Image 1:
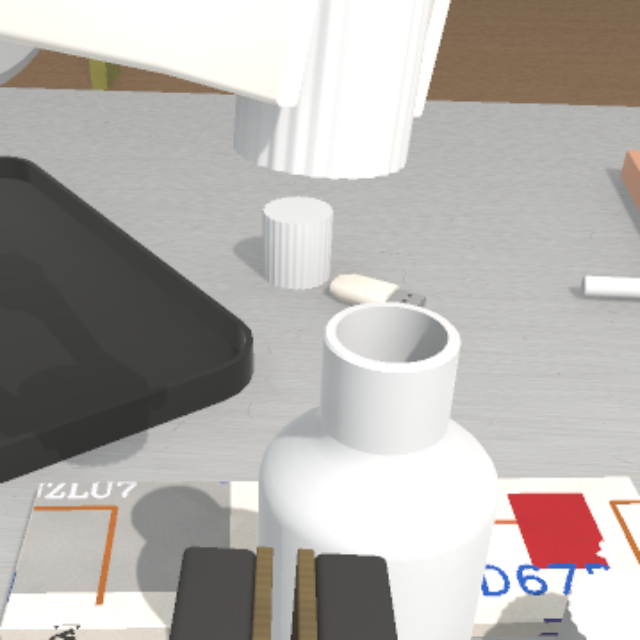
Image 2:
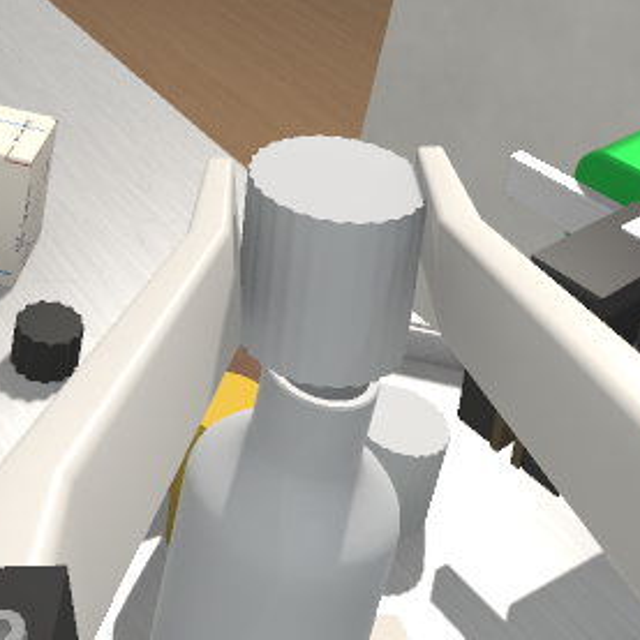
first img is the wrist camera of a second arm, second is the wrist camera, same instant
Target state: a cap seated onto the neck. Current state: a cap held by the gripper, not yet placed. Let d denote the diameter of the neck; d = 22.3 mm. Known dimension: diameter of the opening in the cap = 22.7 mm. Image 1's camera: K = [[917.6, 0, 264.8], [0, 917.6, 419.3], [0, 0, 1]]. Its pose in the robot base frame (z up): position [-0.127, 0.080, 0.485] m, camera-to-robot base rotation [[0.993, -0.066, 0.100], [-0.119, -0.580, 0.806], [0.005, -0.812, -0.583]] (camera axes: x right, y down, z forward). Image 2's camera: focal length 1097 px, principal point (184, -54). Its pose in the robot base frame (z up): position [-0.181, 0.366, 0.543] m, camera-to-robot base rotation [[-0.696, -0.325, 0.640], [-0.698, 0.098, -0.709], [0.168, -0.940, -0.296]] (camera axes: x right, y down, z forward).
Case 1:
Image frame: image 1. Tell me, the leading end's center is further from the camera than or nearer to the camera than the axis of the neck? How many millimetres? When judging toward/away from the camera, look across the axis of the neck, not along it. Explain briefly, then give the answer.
Image 1: leading end at (319, 152), neck at (391, 333)
Image 2: leading end at (319, 330), neck at (323, 367)
Let g be the gap along the axis, d the offset away from image 1's camera, and s the offset to the right in image 1
s ≈ -13.7 mm
In image 1 it looks 28.6 mm out along the axis: 0.87 g + 0.5 d + 0.03 s = 28.6
In image 2 it looks 5.4 mm out along the axis: 0.81 g - 0.43 d + 0.4 s = 5.4
Solving: g = 23.0 mm, d = 18.0 mm
Answer: 18.0 mm further
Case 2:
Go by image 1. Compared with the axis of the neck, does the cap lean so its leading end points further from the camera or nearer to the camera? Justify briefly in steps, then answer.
Leading end at (319, 152)
20 mm back along its center line: (333, 22)
If it were straight, that would be at (324, 23)
The difference has a component of 2.5 px further from the camera
At about 1.54 px/mm, that's 2.5 / 1.54 = 1.6 mm
Its top leans asin(1.6 / 20) = 5° that way, so its leading end points nearer to the camera
Answer: Nearer
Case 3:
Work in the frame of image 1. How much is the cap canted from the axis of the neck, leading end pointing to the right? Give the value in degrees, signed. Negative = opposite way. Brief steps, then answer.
Leading end at (319, 152)
20 mm back along its center line: (333, 22)
If it were straight, that would be at (324, 23)
The difference has a component of 8.5 px to the right
At about 6.53 px/mm, that's 8.5 / 6.53 = 1.3 mm
Its top leans asin(1.3 / 20) = 4° that way, so its leading end points to the left
Answer: -4
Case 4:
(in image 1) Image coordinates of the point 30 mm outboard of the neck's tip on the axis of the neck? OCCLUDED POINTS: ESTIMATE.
(409, 152)
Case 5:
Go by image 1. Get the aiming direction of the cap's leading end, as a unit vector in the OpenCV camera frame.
[-0.08, 0.85, 0.52]
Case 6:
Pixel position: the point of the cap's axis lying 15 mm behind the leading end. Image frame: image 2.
(329, 251)
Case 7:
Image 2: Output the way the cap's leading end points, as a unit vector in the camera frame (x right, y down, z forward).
[-0.07, 0.96, 0.29]
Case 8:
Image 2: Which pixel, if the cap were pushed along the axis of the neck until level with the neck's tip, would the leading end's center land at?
(292, 442)
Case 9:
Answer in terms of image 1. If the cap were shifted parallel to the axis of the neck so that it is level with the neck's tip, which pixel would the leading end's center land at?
(314, 278)
